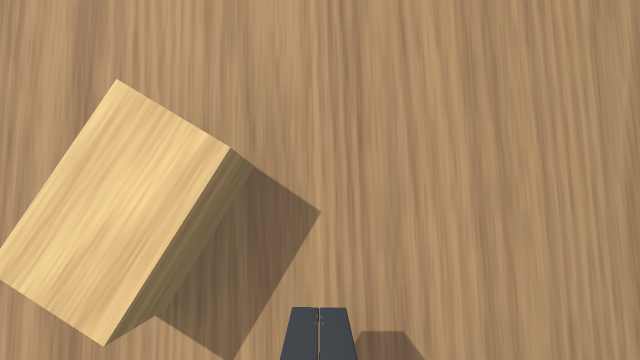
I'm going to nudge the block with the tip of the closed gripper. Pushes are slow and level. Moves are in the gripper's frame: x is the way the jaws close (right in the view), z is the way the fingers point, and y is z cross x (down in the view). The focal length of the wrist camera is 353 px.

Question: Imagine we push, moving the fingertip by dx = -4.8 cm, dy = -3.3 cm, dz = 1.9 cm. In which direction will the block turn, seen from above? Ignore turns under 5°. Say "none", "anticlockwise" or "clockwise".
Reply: anticlockwise

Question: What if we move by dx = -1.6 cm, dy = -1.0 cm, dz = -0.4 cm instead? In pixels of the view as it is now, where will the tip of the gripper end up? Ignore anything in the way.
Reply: [262, 309]
